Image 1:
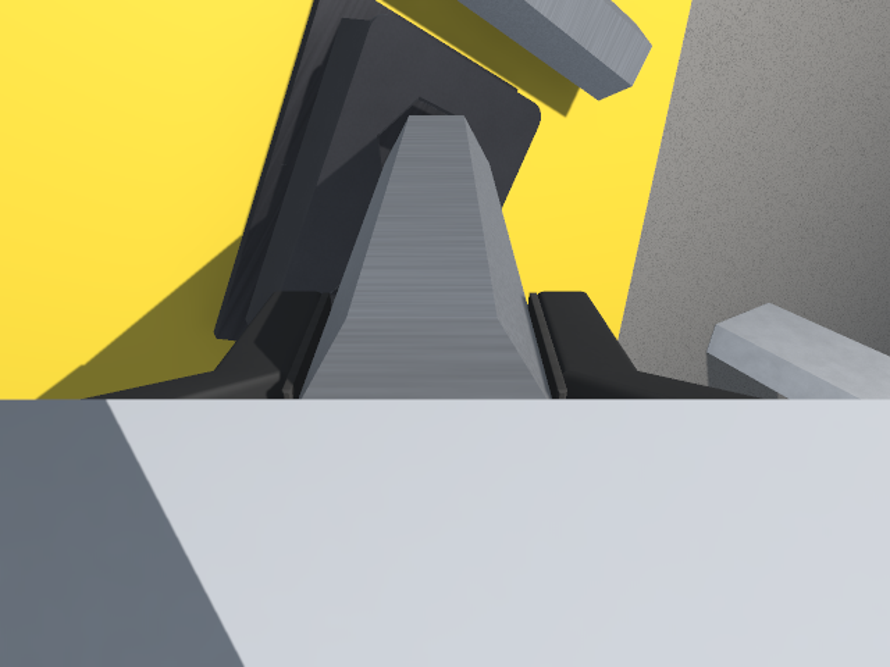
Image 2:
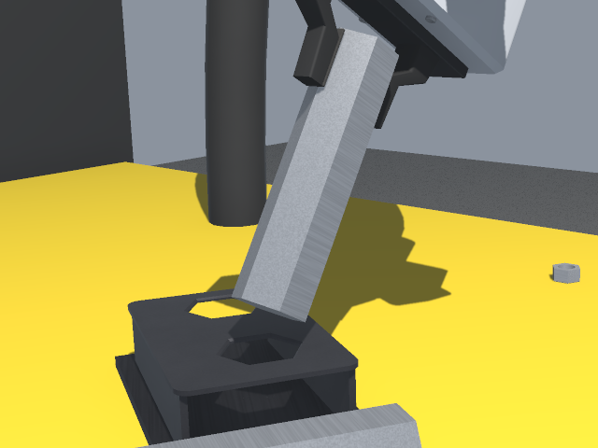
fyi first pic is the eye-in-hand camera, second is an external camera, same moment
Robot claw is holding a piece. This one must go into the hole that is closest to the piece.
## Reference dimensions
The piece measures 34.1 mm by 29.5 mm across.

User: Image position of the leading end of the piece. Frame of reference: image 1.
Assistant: (436,164)
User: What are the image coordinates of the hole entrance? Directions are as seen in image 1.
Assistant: (423,155)
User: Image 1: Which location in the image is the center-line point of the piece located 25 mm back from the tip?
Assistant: (435,187)
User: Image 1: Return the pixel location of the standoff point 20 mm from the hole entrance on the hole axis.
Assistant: (452,169)
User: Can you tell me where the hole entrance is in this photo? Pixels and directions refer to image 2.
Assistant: (260,348)
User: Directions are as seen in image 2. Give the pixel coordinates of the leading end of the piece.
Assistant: (267,309)
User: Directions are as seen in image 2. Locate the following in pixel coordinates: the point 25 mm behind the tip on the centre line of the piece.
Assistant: (287,254)
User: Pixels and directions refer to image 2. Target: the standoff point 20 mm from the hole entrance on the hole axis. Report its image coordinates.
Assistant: (258,303)
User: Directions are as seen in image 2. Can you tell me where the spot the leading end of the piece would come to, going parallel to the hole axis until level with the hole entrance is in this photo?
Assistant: (269,346)
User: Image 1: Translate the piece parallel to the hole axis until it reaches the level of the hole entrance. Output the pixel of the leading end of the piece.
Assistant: (413,152)
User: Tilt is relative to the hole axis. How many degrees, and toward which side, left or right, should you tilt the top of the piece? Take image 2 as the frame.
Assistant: 22 degrees, left
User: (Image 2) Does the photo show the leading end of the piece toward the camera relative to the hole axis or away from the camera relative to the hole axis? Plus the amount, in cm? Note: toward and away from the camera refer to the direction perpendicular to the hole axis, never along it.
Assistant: Away, 0.16 cm
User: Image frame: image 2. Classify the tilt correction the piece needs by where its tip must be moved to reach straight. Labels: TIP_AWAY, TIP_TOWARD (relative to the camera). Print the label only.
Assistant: TIP_AWAY
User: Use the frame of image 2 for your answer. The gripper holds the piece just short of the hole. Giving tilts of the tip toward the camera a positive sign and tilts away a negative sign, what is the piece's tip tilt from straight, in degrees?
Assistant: +21°
